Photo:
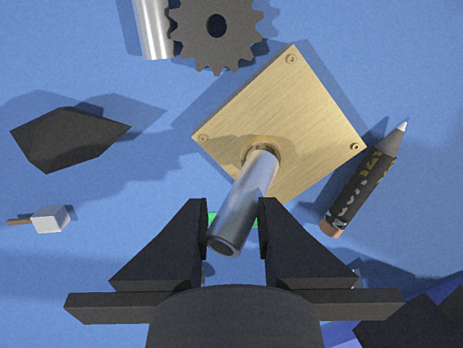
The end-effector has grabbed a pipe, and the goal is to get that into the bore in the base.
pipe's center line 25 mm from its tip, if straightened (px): (268, 182)
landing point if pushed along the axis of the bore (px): (262, 156)
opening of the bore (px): (262, 160)
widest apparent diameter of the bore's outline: 31 px
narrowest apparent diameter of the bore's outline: 28 px
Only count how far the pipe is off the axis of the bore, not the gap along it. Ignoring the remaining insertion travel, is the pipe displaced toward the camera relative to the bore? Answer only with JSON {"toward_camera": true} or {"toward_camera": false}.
{"toward_camera": true}
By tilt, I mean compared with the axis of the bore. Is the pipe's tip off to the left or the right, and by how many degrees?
The right, 29.3°
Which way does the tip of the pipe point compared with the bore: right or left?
Right
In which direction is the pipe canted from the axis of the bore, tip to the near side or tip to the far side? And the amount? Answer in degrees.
near side, 14.5°
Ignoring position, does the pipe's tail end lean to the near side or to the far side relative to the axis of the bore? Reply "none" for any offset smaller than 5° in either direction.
far side
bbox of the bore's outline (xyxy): [246, 145, 277, 174]
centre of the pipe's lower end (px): (263, 162)
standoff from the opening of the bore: 8 mm
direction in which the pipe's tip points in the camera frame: [0.40, -0.69, 0.60]
